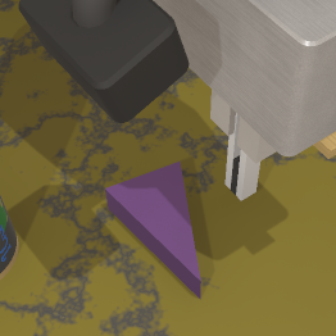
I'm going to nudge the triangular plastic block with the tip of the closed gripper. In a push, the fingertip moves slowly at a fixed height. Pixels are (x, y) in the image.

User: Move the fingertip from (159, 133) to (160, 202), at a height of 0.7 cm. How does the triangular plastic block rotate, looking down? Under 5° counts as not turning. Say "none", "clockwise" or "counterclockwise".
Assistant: none
